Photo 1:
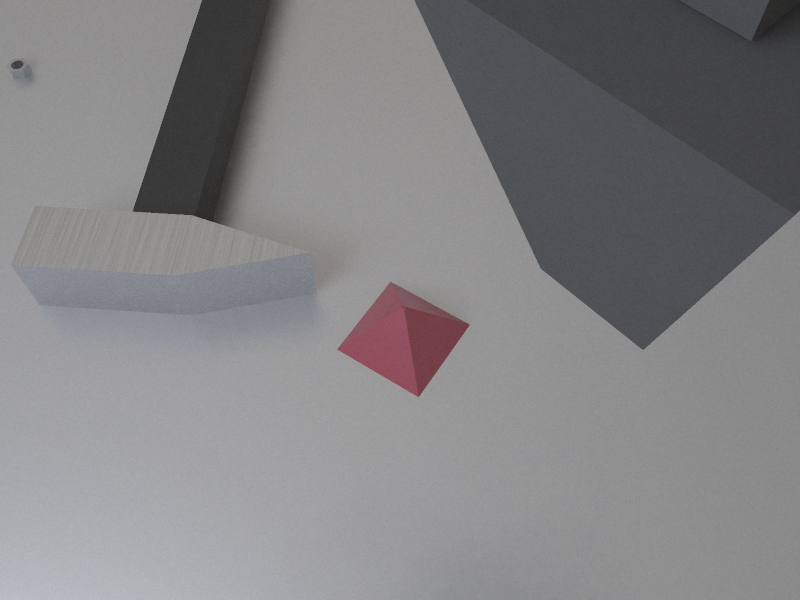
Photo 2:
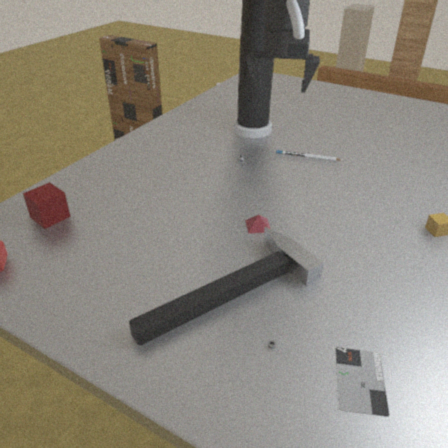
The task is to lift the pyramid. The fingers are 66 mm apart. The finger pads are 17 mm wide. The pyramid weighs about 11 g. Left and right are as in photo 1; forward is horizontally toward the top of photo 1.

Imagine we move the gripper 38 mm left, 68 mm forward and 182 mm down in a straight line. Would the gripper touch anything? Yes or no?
No
